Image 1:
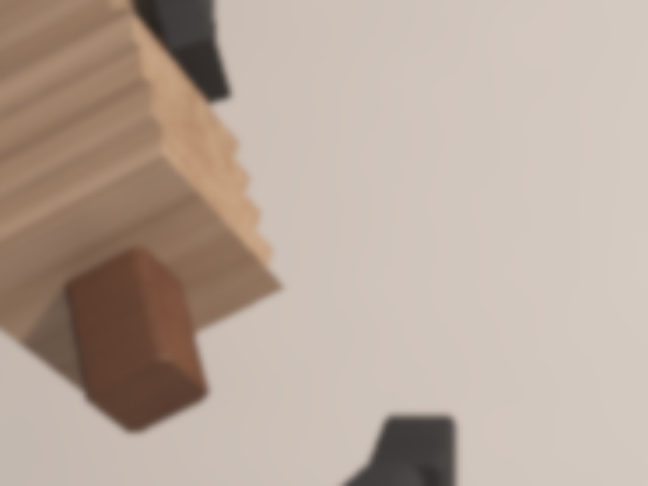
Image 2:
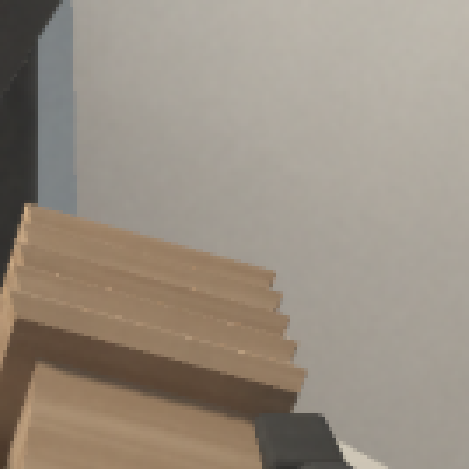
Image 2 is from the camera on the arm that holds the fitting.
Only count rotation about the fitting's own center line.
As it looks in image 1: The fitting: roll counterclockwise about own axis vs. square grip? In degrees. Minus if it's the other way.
17
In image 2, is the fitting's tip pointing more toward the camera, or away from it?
away
